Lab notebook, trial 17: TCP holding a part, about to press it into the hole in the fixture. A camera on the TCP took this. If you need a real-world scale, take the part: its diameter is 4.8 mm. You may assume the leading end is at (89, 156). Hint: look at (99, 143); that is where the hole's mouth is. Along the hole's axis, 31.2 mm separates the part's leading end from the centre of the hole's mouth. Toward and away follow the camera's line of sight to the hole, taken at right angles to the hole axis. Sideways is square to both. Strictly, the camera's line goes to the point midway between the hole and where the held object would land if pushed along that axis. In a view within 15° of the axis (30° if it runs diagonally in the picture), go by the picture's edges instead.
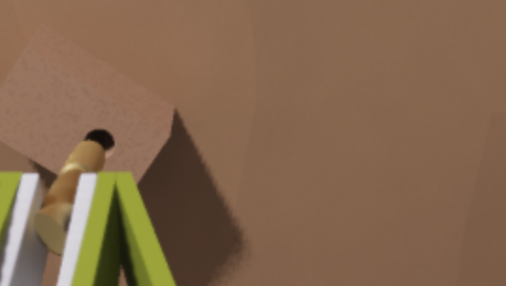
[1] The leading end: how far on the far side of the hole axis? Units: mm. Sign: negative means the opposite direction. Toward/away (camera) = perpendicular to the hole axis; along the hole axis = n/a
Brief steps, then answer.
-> Leading end at (89, 156), hole at (99, 143)
Gap along the axis ≈ 31.2 mm
Pushed straight in, it lands at (111, 94)
Its miss has a component of 50.8 px to the near side
Scale that way ≈ 5.48 px/mm
Offset = 50.8 / 5.48 = 9.3 mm
Answer: -9.3
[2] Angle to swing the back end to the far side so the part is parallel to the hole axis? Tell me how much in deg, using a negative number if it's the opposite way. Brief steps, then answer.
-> If it were straight, the part would be seen about 21° from end-on
It's seen about 8° from end-on
Its back end leans 21 - 8 = 13° to the near side, so its leading end points to the far side
Answer: +13
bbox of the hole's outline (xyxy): [85, 129, 114, 157]
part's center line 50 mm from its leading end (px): (60, 217)
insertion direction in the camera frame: [0.00, -0.37, 0.93]
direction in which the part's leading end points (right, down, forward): [-0.07, -0.15, 0.99]
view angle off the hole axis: 21°
